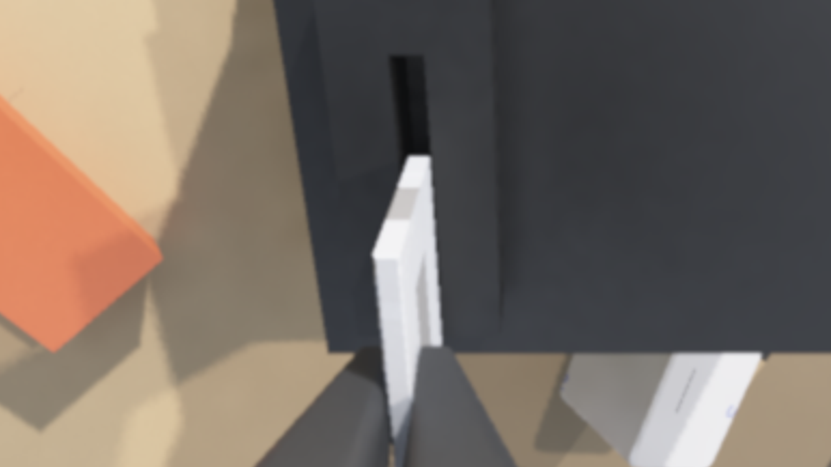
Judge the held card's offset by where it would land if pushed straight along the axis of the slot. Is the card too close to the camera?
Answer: No.

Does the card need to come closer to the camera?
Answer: Yes.

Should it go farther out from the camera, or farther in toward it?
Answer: Farther in toward the camera, 8.8 mm.

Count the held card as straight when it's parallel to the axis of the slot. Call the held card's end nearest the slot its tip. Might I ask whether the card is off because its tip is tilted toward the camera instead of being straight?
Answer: No

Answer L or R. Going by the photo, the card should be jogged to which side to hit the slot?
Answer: L
